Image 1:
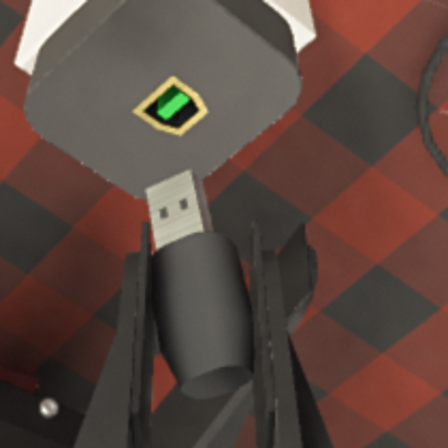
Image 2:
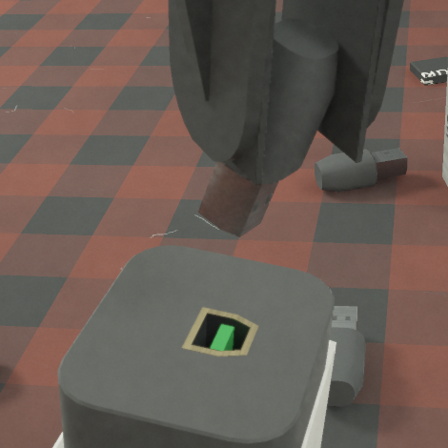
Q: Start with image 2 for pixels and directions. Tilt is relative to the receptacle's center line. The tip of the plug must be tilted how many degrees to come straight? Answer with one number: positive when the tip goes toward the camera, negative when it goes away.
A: +5.8°

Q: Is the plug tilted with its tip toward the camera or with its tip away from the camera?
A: It's tilted 5.8° with its tip away from the camera.

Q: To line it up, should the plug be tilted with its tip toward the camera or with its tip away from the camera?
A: Tilt it 5.8° with its tip toward the camera.

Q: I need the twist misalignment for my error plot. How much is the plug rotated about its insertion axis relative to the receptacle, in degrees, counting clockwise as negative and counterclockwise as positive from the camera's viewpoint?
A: -19.8°

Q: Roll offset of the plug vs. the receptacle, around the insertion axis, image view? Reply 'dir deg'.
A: cw 19.8

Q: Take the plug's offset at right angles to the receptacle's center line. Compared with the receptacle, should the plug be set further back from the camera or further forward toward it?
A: Further forward

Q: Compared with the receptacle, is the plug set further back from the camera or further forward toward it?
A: Further back

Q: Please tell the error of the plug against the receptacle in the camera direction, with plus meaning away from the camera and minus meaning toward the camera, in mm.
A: +2 mm

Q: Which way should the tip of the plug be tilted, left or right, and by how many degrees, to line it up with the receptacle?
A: Right, 14.9 degrees

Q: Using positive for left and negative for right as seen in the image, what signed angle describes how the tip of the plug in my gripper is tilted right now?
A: 14.9°
